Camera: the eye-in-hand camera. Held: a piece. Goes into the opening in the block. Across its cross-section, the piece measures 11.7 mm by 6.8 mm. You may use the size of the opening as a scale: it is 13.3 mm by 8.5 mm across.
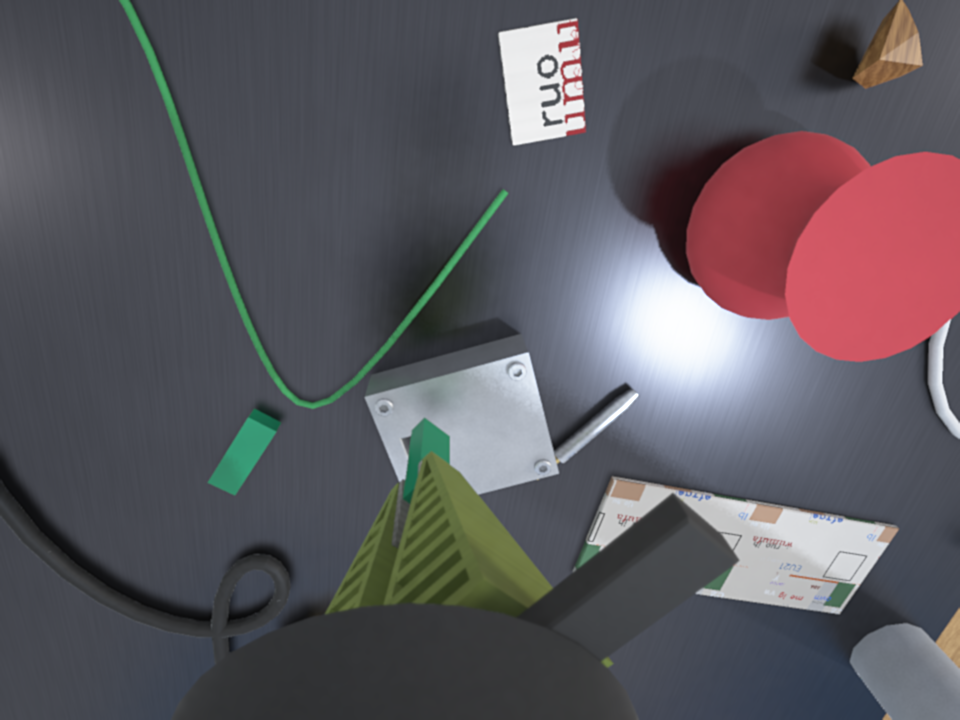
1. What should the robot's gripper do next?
Twist the piece 32° clockwise, as seen from its rear end. Move the piece 4.5 mm left and 14.4 mm farther from the camera. Then slide it straight in.
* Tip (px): (431, 433)
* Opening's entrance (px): (417, 450)
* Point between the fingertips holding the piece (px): (425, 480)
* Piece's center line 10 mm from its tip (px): (429, 449)
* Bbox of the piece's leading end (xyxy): [411, 417, 450, 448]
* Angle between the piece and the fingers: 1°
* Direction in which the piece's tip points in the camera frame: [-0.04, -0.42, 0.91]

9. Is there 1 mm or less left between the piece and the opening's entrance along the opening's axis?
No
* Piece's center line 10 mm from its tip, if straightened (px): (430, 449)
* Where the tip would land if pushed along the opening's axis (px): (431, 418)
